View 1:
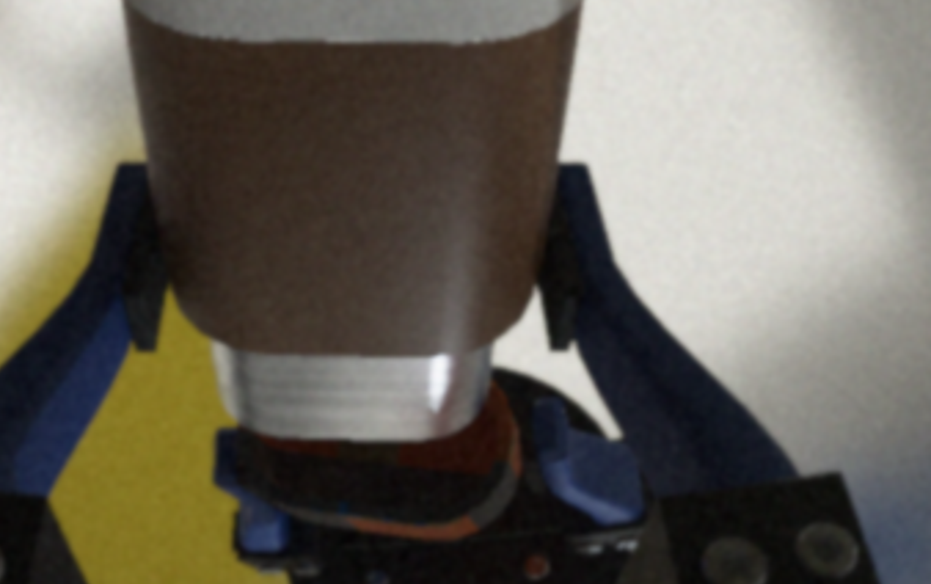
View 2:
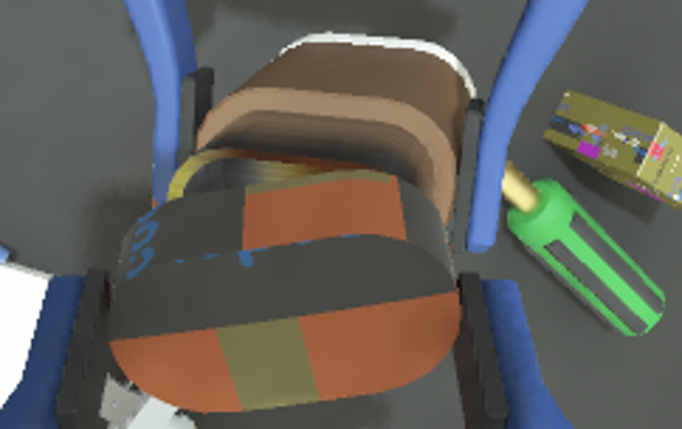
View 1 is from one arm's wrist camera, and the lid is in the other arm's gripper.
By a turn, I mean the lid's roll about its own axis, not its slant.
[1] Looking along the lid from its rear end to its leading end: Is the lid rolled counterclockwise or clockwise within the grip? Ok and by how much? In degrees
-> counterclockwise, 12°
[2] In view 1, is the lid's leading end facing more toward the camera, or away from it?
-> toward
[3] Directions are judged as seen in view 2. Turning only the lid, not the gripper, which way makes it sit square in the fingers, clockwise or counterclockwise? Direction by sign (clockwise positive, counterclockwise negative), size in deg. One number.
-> 12
